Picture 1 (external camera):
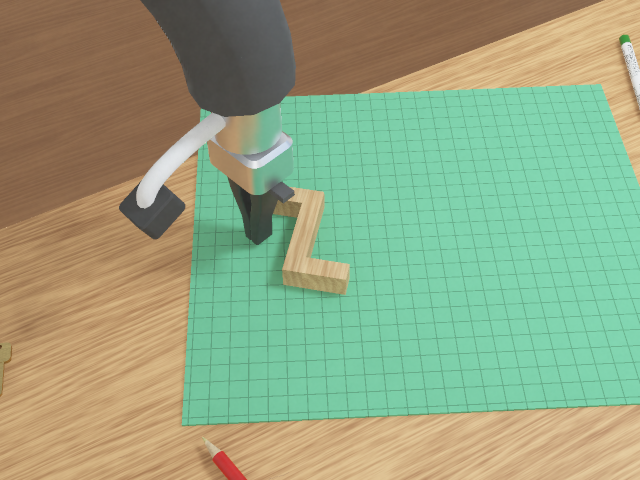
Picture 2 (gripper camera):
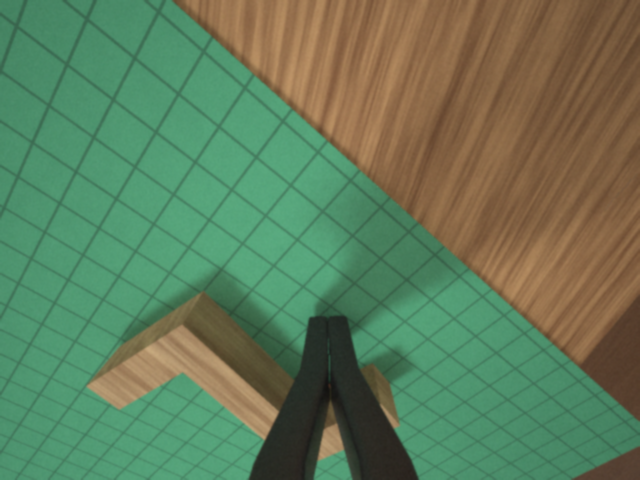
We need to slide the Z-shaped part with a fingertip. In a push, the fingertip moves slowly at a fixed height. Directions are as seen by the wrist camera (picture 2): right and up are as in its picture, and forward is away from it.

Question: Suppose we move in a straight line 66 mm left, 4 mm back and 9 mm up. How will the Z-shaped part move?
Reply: It slides, and turns counterclockwise by about 20° (seen from above).

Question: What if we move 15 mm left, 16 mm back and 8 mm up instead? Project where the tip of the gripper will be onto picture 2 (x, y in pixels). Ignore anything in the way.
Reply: (290, 325)
